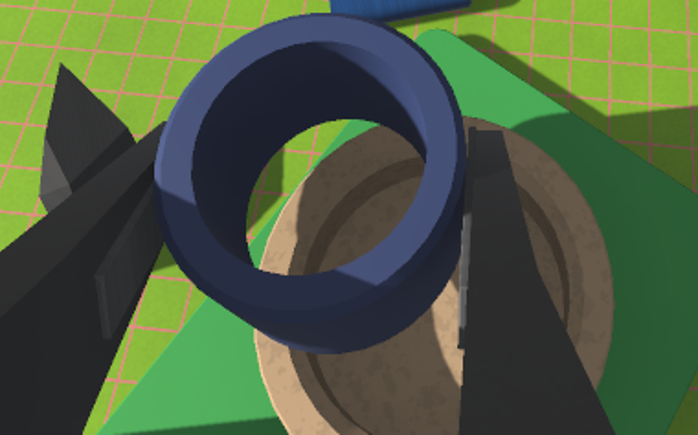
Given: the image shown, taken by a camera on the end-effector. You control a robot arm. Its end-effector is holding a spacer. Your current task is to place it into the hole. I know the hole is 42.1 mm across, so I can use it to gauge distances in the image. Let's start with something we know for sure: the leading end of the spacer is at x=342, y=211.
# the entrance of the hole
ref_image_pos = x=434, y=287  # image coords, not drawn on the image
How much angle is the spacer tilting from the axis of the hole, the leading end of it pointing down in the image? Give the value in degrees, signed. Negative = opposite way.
0

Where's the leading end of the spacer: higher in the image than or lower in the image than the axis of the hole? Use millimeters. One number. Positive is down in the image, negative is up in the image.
-9.6

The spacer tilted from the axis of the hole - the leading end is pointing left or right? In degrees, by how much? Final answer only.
0°
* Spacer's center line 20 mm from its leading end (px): x=322, y=174

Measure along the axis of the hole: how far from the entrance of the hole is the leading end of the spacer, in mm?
Can't tell exactly from nearly end-on: probably 1 to 17 mm. A side view would settle it.
